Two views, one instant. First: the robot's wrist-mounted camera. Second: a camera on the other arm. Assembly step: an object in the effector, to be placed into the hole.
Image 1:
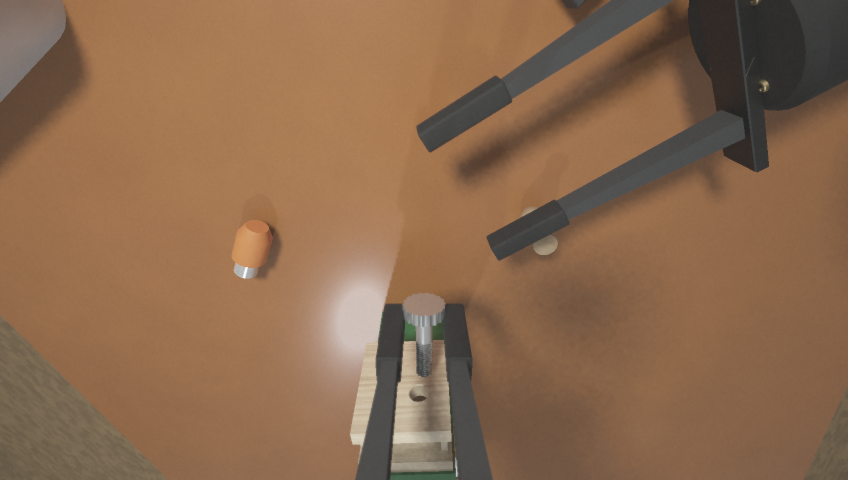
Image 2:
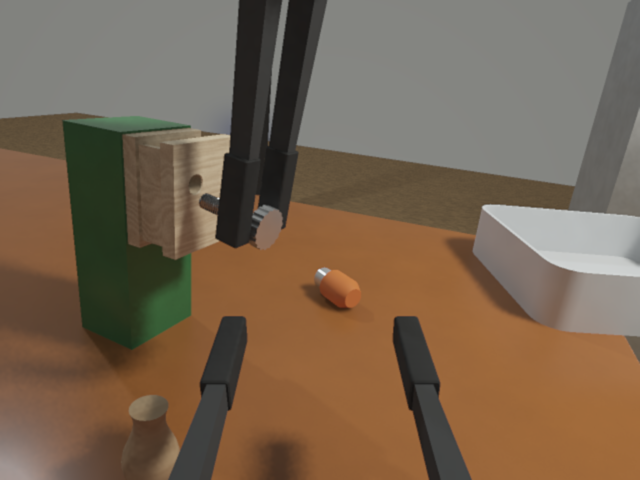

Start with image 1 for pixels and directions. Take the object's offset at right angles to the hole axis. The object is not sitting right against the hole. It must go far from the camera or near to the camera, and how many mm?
Near to the camera, by 5.5 mm.
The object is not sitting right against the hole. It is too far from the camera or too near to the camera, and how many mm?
Too far from the camera, by 5.5 mm.
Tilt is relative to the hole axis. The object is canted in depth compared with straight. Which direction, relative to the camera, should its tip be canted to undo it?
Away from the camera
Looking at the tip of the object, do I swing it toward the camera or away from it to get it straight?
Away
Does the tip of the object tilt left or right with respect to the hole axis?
left
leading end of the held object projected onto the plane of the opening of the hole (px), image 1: (425, 382)
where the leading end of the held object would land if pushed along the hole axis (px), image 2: (191, 197)
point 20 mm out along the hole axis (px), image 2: (229, 192)
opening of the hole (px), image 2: (196, 184)
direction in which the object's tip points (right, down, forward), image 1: [0.00, 0.92, 0.40]
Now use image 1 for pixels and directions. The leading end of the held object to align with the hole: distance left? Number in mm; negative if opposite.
3.5
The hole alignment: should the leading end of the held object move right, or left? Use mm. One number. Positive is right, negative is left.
-3.5
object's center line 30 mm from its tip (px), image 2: (253, 222)
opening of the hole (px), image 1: (418, 392)
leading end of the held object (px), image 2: (204, 200)
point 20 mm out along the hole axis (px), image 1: (415, 364)
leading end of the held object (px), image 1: (424, 372)
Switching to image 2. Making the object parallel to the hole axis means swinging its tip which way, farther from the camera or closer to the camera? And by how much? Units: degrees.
closer, 1°
